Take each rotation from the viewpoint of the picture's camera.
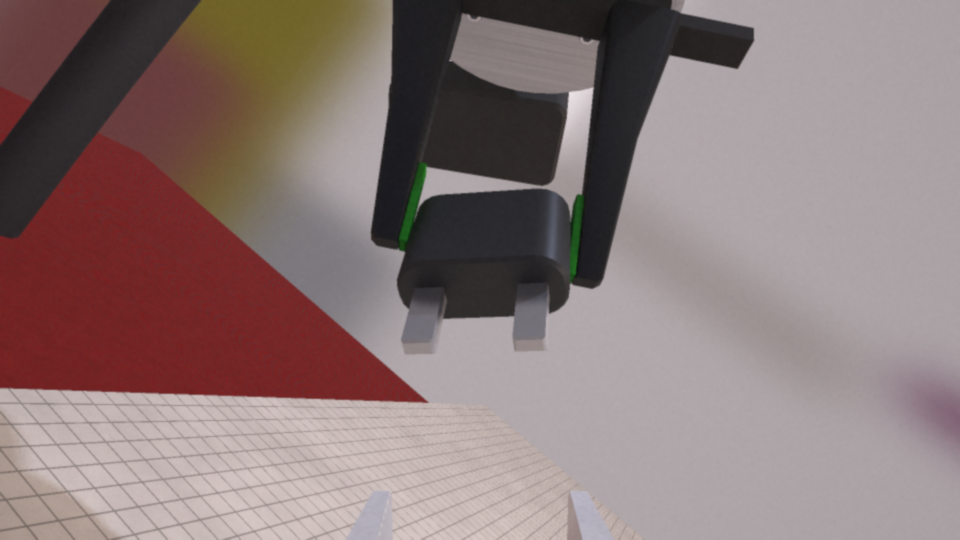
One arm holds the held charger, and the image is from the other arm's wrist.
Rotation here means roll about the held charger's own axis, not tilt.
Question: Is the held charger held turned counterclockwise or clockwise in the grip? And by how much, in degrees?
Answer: 17.1° counterclockwise
